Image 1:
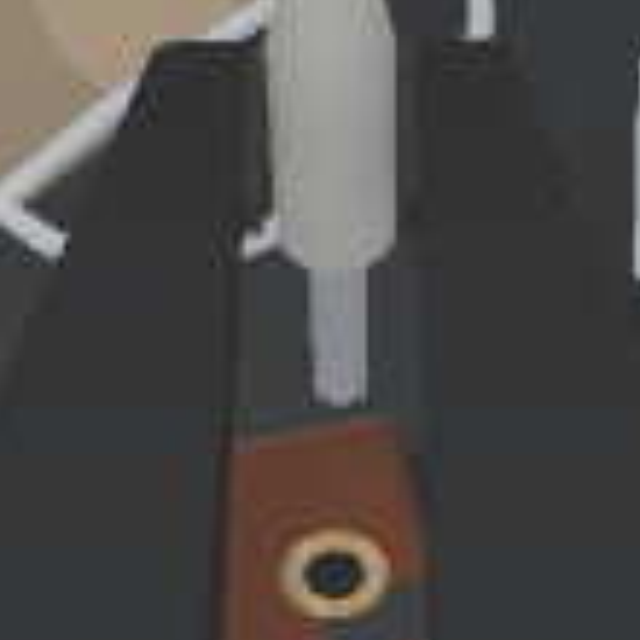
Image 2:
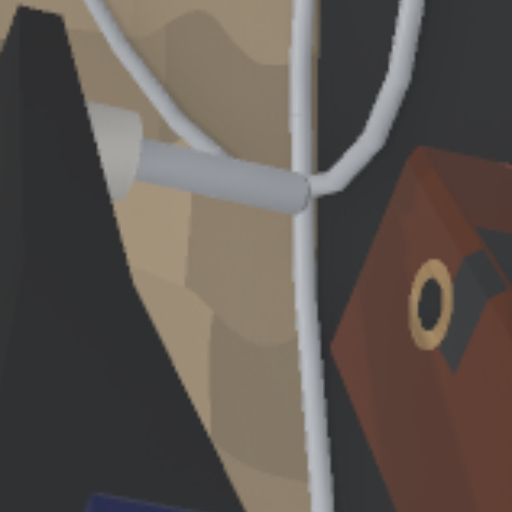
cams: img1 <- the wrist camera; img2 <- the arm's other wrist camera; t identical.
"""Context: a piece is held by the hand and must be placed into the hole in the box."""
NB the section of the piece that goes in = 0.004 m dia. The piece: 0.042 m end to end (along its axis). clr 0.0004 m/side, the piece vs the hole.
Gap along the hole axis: 10.8 mm
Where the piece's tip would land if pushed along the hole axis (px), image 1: [344, 471]
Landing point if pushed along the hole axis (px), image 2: [408, 217]

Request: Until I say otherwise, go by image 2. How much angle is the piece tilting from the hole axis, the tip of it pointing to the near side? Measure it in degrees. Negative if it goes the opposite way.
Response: 0
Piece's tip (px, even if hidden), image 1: [341, 388]
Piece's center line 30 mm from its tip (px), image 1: [332, 103]
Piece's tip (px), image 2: [304, 195]
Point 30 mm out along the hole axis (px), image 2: [119, 242]
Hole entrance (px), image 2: [430, 304]
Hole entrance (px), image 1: [334, 574]
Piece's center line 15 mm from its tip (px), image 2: [157, 162]

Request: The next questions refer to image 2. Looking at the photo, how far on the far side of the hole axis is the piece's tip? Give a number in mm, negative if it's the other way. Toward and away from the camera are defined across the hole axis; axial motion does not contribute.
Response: 6.8

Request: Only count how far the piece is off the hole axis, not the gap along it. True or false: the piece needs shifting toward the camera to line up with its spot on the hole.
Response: True

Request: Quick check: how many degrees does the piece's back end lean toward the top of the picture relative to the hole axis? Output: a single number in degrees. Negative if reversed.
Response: 1
